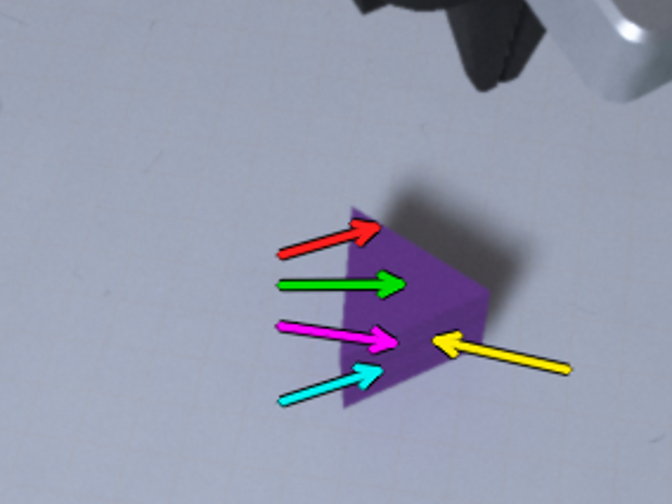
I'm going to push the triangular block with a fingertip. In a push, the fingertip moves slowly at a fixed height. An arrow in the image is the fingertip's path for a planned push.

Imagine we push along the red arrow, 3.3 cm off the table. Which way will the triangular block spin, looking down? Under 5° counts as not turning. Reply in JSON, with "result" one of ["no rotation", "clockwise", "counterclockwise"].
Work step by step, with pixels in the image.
The push goes from [281, 254] to [375, 227].
In the image, it goes mostly right.
The center of mass is at [393, 312]. Projected to the push's height, it's at [393, 298].
The push's line passes above the center of mass.
Pushing right, above the center of mass, turns it clockwise.
Answer: {"result": "clockwise"}
